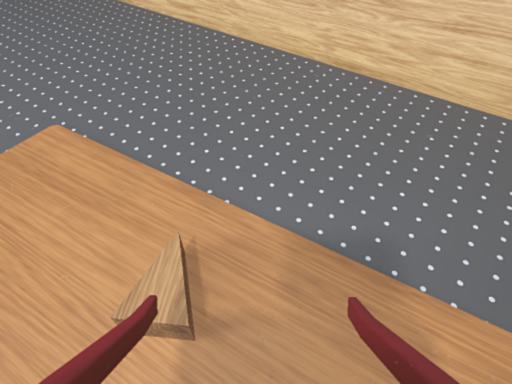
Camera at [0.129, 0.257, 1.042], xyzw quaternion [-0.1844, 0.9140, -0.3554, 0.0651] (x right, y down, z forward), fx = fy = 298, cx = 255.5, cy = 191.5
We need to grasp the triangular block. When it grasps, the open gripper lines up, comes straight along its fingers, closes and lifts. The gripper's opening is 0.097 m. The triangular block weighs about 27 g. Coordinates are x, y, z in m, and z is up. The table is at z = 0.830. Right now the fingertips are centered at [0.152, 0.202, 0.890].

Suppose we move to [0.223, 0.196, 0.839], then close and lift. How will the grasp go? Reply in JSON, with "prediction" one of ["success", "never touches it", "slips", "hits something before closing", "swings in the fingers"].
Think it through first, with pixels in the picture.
Open fingertips: [94, 287] and [231, 288]
Their height above the table: 0.009 m
Way in: clear.
The fingers overlap it by 0.038 m from their tips.
Width at the pads: 0.039 m
Once gripped, the pads press on it about 15° from head-on.
Weight: about 27 g
Center of mass: [165, 296]
The pads can hold that.
Answer: {"prediction": "success"}
